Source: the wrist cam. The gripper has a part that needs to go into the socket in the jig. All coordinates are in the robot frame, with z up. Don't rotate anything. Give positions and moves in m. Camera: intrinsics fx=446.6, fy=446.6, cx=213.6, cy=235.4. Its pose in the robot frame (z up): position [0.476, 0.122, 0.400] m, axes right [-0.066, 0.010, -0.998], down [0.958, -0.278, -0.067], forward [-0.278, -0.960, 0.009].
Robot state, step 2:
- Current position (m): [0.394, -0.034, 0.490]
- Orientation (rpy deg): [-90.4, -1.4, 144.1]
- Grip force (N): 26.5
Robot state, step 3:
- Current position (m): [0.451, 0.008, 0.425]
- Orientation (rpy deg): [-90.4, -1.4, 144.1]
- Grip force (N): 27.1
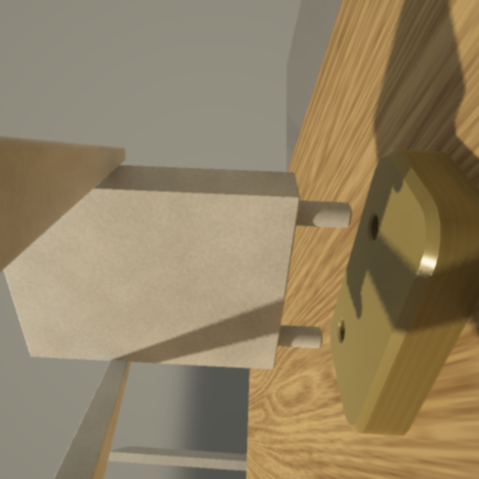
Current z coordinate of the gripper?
0.425 m
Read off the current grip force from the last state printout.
27.1 N
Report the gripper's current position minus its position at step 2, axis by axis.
[0.057, 0.042, -0.065]
